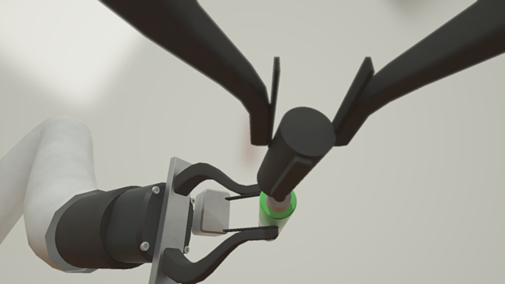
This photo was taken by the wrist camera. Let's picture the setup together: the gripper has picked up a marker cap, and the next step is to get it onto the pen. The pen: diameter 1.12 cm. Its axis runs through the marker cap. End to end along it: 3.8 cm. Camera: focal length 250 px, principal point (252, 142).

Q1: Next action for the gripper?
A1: Tilt the marker cap's back end 9 degrees left and 5 degrees to the near side, pivoting on its leading end. Shift the marker cap 3 mm right and 3 mm to the near side. Then guide it straight on.
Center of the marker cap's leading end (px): (275, 179)
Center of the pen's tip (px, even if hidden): (280, 192)
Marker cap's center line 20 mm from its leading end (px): (289, 158)
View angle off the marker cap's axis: 25 degrees
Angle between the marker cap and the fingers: 10 degrees
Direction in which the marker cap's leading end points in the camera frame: [-0.15, 0.48, 0.86]
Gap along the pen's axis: 4 mm
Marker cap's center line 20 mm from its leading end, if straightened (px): (279, 160)
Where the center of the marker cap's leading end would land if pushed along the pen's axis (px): (274, 182)
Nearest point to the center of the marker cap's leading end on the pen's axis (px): (281, 189)
